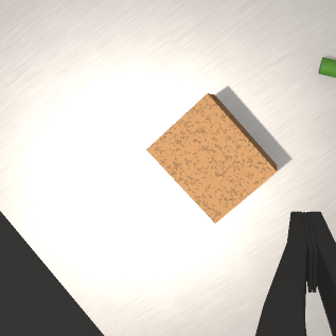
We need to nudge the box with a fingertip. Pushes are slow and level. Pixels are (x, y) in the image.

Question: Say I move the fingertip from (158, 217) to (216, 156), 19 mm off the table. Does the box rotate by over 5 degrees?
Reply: No.
